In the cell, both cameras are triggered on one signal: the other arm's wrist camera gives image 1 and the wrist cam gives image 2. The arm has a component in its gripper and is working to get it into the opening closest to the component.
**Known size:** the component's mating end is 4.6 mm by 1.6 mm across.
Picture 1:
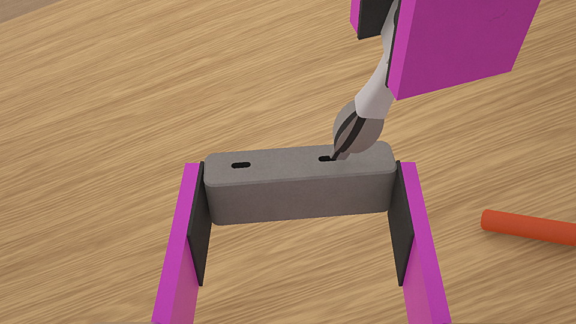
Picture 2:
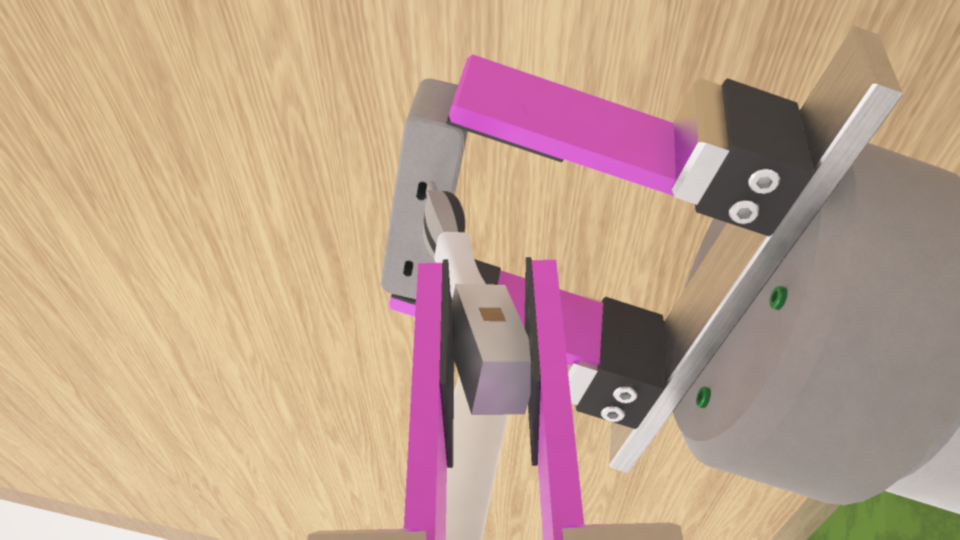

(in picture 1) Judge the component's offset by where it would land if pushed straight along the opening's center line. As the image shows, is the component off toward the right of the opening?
Yes
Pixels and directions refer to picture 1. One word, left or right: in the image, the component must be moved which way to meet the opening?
left
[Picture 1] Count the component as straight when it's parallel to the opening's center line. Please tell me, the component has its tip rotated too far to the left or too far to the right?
Too far to the left.
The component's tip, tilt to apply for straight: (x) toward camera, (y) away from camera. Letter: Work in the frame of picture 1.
x
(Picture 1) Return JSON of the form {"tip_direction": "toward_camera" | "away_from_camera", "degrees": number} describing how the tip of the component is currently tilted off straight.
{"tip_direction": "away_from_camera", "degrees": 16}
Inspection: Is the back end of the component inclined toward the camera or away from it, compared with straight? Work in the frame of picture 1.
The back end is inclined 16° toward the camera.
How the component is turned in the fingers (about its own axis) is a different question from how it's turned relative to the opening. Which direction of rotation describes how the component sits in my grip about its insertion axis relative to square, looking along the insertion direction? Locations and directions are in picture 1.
Clockwise
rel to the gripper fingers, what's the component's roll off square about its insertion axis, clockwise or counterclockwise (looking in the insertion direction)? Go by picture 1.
clockwise
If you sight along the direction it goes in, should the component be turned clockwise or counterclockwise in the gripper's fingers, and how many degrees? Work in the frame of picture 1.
Counterclockwise, 12 degrees
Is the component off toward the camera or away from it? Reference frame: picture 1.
toward
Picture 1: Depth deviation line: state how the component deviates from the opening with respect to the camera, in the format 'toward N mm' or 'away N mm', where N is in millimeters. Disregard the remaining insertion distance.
toward 1.3 mm
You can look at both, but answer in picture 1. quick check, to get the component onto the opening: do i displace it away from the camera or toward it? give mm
away from the camera, 1.3 mm
